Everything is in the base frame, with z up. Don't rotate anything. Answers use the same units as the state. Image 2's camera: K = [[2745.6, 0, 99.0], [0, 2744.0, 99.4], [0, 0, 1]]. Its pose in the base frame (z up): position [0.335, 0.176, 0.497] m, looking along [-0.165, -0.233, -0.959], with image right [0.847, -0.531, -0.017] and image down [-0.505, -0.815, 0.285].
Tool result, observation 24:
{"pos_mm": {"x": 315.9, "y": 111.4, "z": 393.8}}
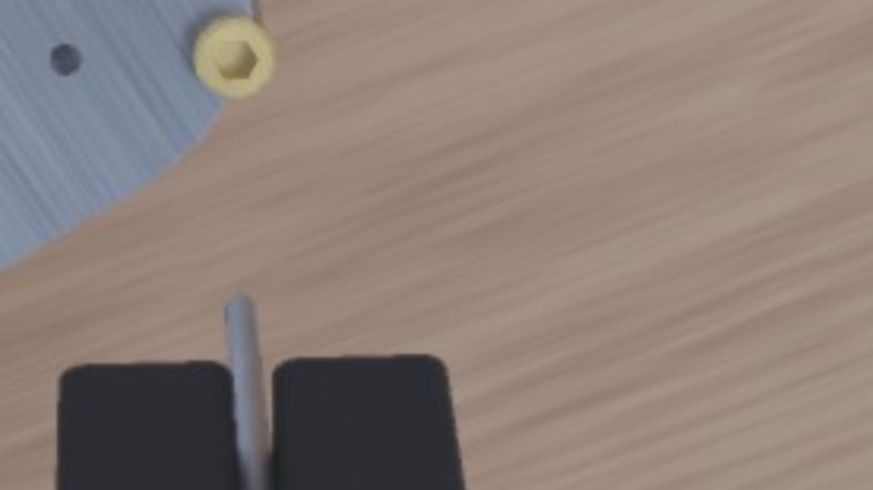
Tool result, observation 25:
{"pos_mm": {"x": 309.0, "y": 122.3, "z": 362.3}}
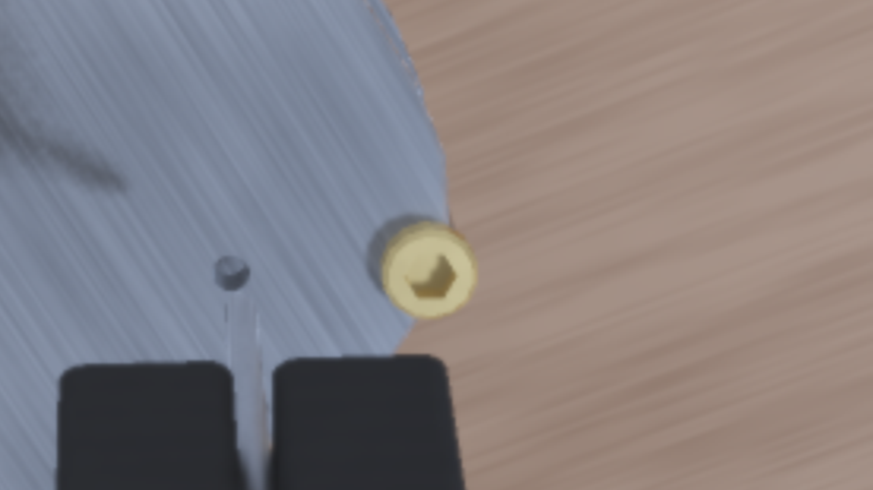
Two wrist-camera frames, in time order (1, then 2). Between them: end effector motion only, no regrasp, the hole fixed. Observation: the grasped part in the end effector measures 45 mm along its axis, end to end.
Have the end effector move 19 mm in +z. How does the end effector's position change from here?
{"x": 0.0, "y": 0.0, "z": 19.0}

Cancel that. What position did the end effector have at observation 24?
{"x": 315.9, "y": 111.4, "z": 393.8}
